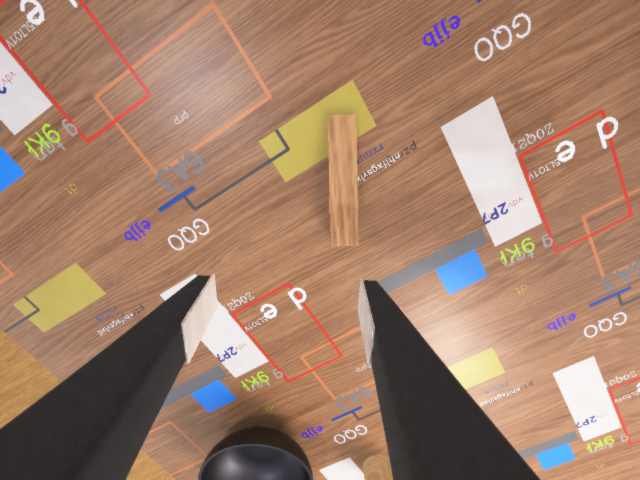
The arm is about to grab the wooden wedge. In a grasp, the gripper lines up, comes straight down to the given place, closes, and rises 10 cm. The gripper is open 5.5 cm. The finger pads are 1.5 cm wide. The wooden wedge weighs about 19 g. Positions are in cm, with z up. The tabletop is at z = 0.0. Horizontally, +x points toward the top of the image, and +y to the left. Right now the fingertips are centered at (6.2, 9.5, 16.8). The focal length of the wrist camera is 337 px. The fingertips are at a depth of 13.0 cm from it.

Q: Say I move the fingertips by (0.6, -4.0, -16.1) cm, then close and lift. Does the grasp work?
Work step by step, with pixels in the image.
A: Open fingertips: (319, 183) and (386, 185)
Their height above the table: 0.7 cm
Way in: clear.
The fingers overlap it by 0.9 cm from their tips.
Width at the pads: 2.2 cm
Once gripped, the pads press on it head-on.
Weight: about 19 g
Center of mass: (343, 196), 1.0 cm horizontally from the middle of where it's gripped
The pads can hold that.
Answer: Yes.

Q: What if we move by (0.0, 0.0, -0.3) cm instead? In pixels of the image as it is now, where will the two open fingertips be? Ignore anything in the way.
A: (218, 286) and (358, 290)

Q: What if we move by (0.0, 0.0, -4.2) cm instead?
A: (240, 247) and (350, 251)
